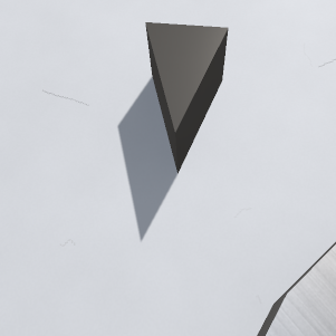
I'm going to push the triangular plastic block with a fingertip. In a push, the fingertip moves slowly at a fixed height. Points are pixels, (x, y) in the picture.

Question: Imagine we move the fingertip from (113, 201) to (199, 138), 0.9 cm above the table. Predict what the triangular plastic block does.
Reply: It slides, and turns counterclockwise by about 60° (seen from above).
